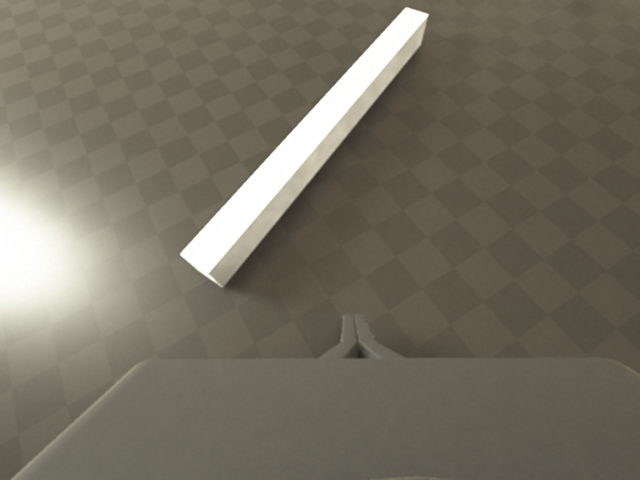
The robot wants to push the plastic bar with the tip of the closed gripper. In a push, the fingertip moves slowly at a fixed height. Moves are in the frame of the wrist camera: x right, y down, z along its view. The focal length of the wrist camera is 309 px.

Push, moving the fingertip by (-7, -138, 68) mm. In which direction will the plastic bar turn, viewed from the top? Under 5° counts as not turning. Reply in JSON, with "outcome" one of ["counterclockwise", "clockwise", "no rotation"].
{"outcome": "no rotation"}

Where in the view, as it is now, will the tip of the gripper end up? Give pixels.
(332, 101)

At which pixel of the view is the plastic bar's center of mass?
(330, 123)

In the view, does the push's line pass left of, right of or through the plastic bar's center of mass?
Through it
